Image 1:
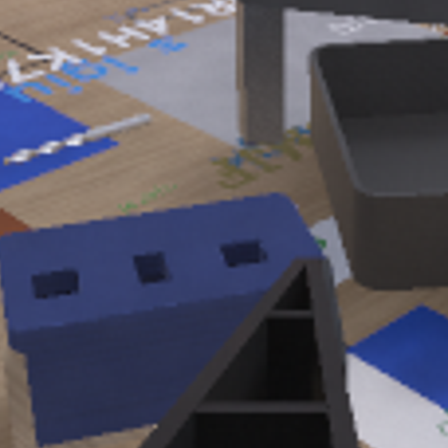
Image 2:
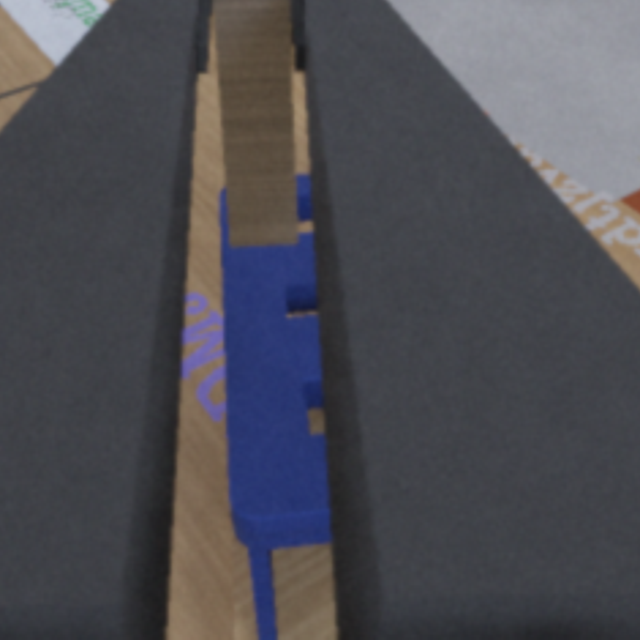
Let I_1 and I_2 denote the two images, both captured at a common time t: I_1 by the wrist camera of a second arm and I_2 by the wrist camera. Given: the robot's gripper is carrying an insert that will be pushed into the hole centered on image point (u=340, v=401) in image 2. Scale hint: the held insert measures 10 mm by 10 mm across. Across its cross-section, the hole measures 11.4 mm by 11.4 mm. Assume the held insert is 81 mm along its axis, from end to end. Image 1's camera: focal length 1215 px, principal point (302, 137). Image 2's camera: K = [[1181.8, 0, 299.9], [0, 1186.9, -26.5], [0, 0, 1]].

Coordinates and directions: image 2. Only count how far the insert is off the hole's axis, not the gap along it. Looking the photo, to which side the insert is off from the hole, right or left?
Left
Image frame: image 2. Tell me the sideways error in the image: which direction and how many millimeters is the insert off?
Left, 10 mm
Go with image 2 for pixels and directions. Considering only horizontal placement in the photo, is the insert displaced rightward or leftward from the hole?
It's displaced leftward.
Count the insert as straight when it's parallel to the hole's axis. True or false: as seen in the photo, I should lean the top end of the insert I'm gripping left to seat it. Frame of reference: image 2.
True
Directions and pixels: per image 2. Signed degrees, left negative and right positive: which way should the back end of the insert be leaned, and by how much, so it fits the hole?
-2°
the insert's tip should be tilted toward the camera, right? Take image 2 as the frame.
yes
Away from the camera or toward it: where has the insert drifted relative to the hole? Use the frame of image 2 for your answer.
Toward it
